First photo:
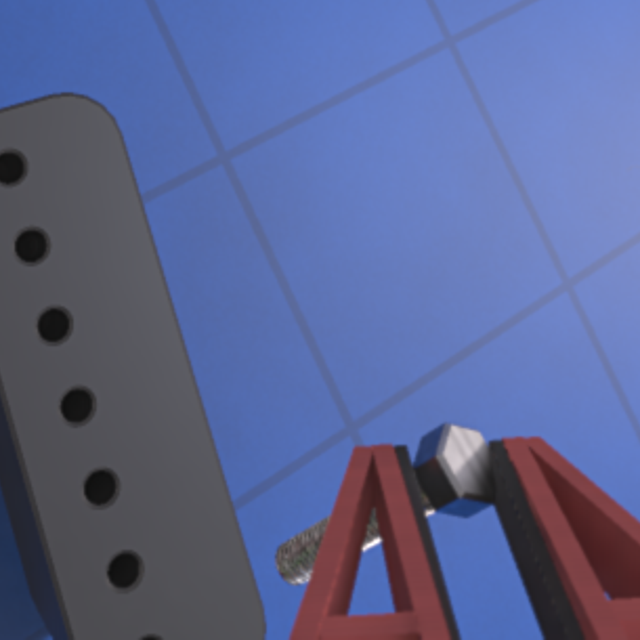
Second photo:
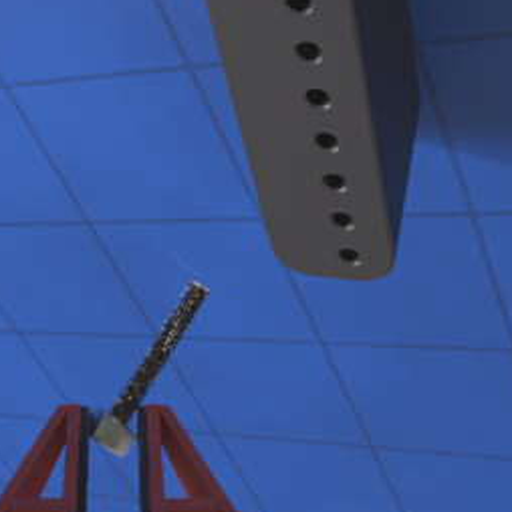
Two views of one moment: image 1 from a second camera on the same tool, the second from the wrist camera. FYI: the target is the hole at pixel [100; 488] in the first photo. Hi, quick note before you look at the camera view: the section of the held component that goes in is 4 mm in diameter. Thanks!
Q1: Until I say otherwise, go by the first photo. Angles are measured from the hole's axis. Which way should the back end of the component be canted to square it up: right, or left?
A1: It should be canted left.
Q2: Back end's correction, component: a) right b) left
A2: b
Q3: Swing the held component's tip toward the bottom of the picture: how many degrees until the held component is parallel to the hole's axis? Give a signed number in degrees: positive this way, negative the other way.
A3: -28
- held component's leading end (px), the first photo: [290, 564]
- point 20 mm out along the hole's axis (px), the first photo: [138, 523]
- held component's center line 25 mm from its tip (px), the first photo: [463, 466]
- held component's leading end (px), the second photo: [202, 285]
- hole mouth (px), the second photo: [317, 99]
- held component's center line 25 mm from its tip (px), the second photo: [107, 435]
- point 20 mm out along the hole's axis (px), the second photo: [294, 185]
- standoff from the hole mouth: 42.8 mm
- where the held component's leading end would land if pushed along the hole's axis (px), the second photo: [264, 87]
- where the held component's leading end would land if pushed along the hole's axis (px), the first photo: [171, 479]
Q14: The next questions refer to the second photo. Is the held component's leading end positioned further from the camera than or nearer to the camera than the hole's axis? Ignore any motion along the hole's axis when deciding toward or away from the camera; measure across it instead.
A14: further
